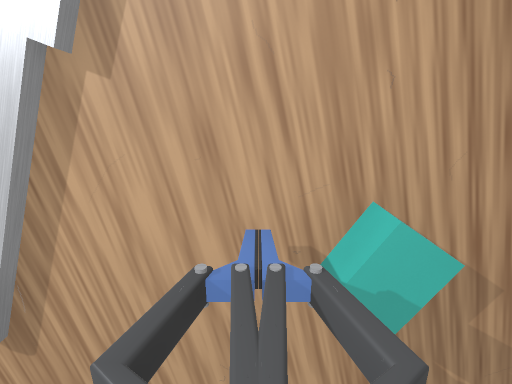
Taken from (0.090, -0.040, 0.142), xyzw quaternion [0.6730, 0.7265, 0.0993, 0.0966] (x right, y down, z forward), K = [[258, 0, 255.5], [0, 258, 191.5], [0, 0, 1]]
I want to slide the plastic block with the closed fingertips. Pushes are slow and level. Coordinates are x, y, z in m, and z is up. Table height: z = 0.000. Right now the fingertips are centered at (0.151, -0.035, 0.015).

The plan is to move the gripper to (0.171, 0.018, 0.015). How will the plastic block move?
It slides, and turns counterclockwise by about 20° (seen from above).

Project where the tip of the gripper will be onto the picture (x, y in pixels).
(349, 275)

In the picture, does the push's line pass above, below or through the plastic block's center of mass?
Below it

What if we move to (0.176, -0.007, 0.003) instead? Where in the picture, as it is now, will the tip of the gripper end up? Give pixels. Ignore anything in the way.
(300, 269)

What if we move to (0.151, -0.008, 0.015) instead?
(307, 241)
